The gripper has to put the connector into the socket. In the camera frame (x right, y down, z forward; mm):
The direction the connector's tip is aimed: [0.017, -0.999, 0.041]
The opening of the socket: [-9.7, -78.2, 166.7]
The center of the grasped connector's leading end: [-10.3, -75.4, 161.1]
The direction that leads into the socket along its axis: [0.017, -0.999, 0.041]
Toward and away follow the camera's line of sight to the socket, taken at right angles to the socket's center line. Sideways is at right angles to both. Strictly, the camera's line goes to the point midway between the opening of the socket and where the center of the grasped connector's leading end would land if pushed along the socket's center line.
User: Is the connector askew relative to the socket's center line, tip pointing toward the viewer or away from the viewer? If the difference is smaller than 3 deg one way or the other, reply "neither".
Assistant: neither
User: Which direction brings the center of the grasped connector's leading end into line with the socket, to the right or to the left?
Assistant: Right
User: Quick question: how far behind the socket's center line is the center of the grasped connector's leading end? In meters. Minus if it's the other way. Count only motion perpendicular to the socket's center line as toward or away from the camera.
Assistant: -0.0054
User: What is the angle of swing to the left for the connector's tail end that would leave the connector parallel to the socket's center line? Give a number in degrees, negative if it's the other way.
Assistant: 0
